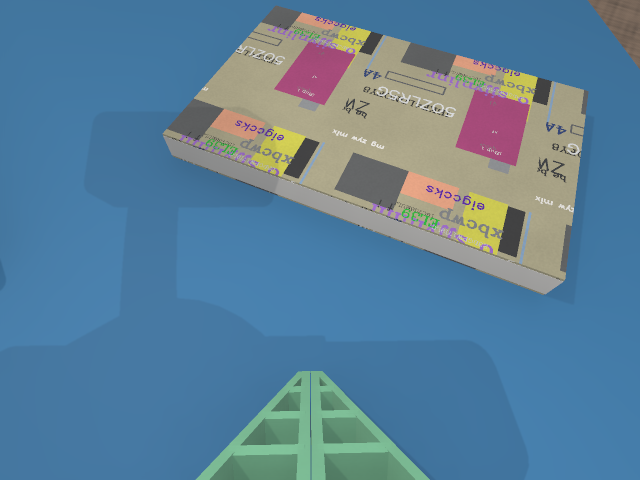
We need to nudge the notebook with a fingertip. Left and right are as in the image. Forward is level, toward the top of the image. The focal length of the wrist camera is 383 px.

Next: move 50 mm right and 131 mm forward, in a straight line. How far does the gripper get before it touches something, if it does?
About 54 mm
